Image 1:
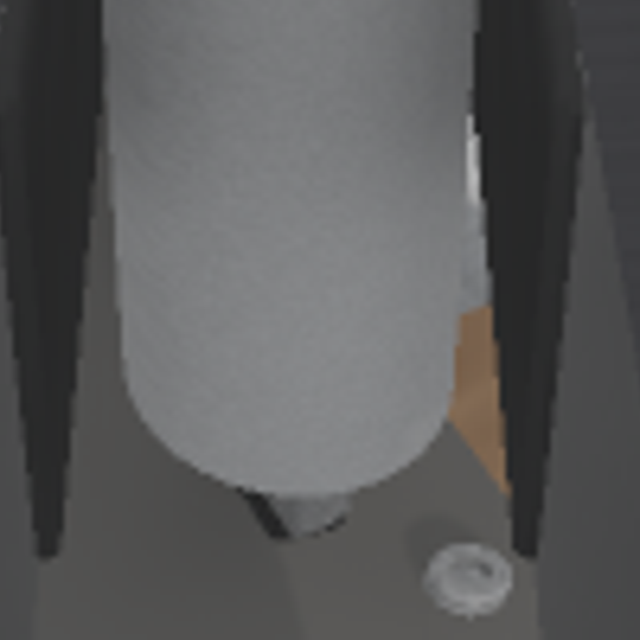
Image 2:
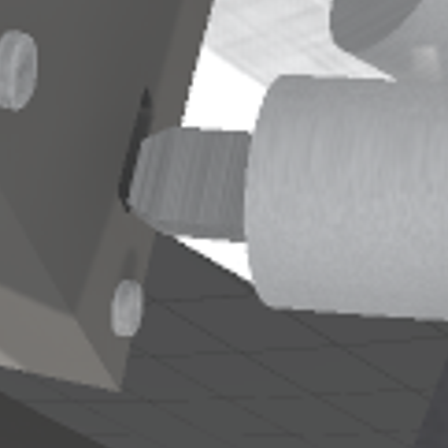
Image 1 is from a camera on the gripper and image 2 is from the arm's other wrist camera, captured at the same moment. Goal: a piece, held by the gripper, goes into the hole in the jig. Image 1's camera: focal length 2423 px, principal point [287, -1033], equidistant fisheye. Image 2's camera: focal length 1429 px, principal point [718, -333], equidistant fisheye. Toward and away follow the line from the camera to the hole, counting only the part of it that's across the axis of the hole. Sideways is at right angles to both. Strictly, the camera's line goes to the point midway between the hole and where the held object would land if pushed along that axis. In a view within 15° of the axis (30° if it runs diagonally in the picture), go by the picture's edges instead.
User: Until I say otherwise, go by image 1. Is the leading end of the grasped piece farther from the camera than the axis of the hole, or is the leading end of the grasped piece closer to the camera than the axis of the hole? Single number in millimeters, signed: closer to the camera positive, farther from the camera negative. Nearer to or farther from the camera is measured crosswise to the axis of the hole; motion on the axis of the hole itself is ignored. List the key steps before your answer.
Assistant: Image 1: tip at [287, 496], hole at [272, 473]
Image 2: tip at [139, 177], hole at [136, 150]
Let g be the gap along the axis, d the offset away from image 1's camera, and s the offset to the right in image 1
s ≈ 1.1 mm
In image 1 it looks -1.2 mm out along the axis: 0.67 g + 0.74 d = -1.2
In image 2 it looks 0.5 mm out along the axis: 0.97 g + 0.23 d + 0.13 s = 0.5
Solving: g = 1.0 mm, d = -2.5 mm
Answer: 2.5

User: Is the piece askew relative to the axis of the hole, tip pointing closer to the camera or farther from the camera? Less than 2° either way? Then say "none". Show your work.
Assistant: If it were straight, the piece would be seen about 42° from end-on
It's seen about 37° from end-on
Its back end leans 42 - 37 = 5° closer to the camera, so its tip points farther from the camera
Answer: Farther

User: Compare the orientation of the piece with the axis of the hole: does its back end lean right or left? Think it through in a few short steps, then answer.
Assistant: Tip at [287, 496]
30 mm back along its center line: [287, 123]
If it were straight, that would be at [377, 103]
The difference has a component of 82.7 px left
At about 20.98 px/mm, that's 82.7 / 20.98 = 3.9 mm
Its back end leans asin(3.9 / 30) = 7° that way, so its tip points right
Answer: Left

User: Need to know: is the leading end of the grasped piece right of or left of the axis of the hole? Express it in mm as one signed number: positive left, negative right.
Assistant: -1.1

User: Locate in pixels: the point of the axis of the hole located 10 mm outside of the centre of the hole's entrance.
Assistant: [298, 356]

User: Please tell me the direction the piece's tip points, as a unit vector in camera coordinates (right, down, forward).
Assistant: [0.00, 0.96, 0.28]

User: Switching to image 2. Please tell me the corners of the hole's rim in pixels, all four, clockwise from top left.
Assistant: [146, 86], [154, 112], [128, 213], [118, 189]

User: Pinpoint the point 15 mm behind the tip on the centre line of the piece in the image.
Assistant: [318, 192]

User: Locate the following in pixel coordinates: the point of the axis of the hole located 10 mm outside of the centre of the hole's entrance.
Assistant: [255, 170]

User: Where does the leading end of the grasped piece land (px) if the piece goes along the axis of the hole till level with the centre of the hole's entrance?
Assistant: [128, 175]

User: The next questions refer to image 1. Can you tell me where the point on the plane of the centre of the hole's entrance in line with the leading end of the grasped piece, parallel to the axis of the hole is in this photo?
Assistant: [285, 506]
